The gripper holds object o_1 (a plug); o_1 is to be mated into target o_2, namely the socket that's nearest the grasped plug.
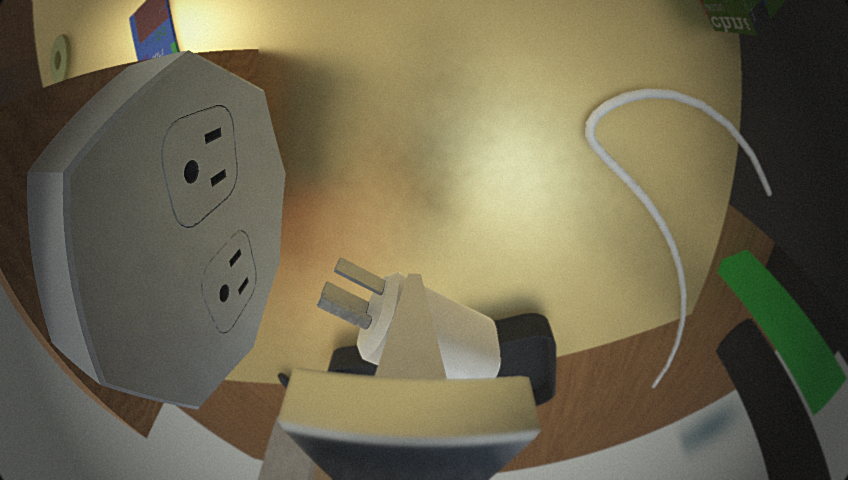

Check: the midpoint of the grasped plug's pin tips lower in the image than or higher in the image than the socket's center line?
higher
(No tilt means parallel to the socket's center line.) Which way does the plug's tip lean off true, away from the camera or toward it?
Toward
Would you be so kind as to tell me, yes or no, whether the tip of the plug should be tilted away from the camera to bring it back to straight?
Yes
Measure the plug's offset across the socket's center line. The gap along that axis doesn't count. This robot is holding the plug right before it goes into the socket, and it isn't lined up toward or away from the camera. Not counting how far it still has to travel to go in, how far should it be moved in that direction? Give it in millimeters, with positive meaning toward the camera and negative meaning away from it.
+2.4 mm
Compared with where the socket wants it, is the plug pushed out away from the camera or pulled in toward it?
Pushed out
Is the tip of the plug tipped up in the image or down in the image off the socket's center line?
up
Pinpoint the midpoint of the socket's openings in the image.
(232, 281)
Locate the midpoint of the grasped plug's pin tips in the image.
(325, 286)
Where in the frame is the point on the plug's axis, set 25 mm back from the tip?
(393, 319)
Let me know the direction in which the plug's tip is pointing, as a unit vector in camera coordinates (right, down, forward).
[-0.84, -0.47, -0.26]
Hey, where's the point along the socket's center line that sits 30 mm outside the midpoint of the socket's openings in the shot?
(312, 298)
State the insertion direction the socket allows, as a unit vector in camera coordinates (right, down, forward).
[-0.99, -0.14, -0.05]
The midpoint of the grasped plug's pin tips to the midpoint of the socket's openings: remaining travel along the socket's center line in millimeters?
32.9 mm
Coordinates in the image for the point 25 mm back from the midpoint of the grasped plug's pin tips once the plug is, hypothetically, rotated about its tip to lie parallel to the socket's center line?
(403, 298)
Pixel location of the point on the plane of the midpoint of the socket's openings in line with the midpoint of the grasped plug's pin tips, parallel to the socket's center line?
(238, 269)
